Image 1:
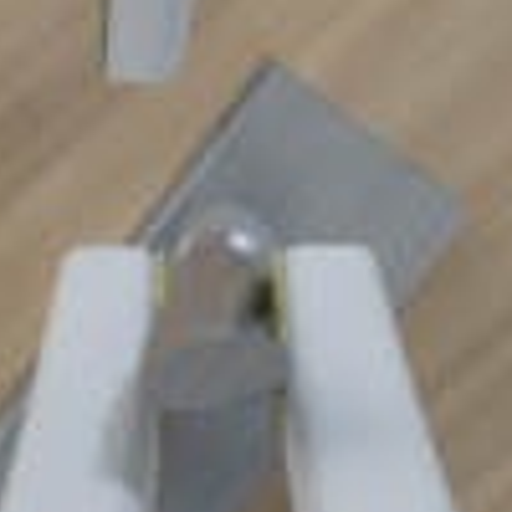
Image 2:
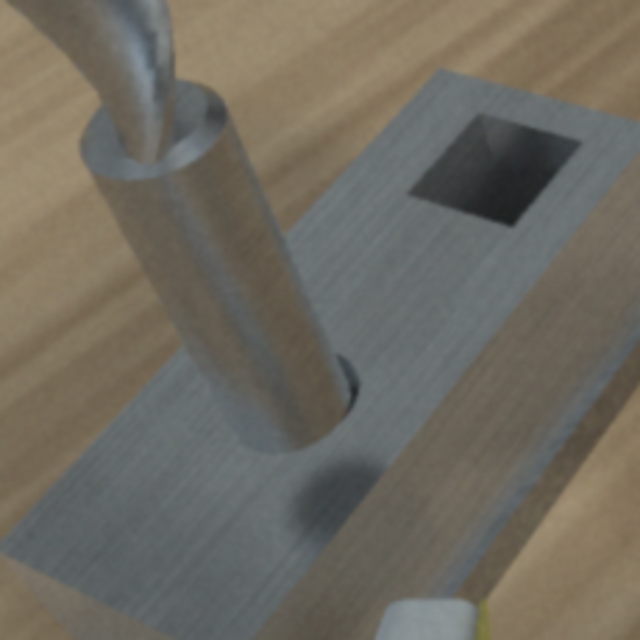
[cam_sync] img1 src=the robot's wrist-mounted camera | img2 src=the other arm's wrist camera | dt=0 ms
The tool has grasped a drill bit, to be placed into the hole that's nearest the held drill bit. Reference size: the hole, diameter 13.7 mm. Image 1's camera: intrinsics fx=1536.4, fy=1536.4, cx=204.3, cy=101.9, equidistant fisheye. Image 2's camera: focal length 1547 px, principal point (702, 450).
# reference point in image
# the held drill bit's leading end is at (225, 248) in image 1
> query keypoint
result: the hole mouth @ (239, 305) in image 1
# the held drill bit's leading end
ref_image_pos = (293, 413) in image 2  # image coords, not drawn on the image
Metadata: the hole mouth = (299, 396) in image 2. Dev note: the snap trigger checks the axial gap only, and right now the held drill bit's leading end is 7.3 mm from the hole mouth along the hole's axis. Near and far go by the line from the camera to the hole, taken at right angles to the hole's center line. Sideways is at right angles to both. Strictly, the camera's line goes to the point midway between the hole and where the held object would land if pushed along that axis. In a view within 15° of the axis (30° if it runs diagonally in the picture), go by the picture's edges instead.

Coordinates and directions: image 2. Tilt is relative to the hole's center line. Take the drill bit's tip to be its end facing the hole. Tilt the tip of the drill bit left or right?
Right
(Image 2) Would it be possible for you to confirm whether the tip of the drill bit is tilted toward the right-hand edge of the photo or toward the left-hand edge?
It is tilted toward the left-hand edge.
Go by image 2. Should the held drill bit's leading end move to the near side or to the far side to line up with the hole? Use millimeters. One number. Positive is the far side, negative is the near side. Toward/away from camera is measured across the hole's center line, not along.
9.2
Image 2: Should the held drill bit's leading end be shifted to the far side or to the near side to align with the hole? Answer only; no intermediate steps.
far side
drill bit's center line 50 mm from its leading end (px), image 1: (220, 303)
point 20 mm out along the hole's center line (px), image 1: (245, 329)
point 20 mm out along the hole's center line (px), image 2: (230, 269)
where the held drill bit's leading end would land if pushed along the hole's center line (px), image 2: (317, 456)
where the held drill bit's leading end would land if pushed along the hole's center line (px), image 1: (223, 242)
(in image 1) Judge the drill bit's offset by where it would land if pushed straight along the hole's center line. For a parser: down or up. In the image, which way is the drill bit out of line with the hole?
up
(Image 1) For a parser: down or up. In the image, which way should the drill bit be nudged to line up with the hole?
down
